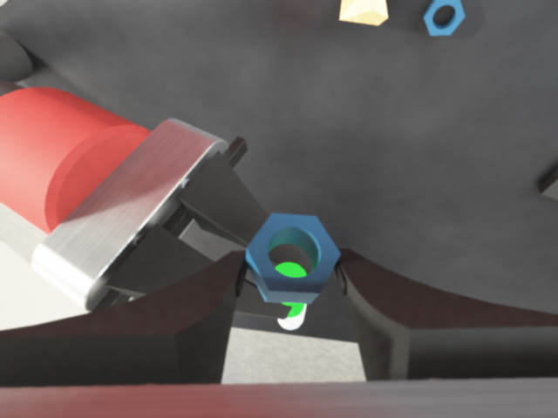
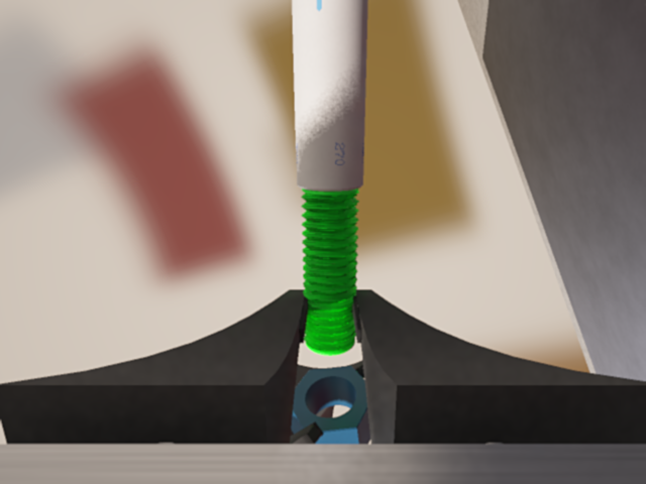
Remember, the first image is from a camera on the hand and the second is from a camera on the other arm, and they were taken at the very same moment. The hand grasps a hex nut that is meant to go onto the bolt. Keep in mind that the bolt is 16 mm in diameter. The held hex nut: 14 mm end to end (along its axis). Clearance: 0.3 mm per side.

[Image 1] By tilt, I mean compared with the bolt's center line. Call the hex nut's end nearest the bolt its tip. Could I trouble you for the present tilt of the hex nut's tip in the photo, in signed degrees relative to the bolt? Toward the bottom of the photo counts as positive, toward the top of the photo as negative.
+3°

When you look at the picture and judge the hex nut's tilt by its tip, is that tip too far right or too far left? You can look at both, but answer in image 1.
The tip is too far left.

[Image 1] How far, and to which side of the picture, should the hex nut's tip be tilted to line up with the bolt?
9° to the right

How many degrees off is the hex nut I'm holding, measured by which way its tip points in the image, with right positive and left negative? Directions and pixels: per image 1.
-9°
